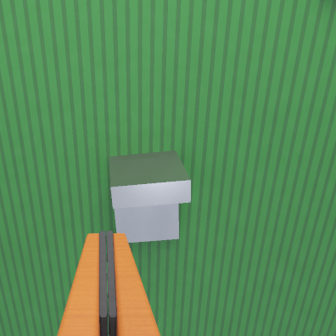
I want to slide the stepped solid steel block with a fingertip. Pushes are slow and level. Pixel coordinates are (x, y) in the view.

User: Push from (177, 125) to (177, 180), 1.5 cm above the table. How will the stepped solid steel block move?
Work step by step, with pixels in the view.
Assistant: In the view, it goes mostly down.
The center of mass is at (146, 191).
The push's line passes right of the center of mass.
Pushing down, right of the center of mass, turns it clockwise.
Answer: It slides, and turns clockwise by about 30° (seen from above).
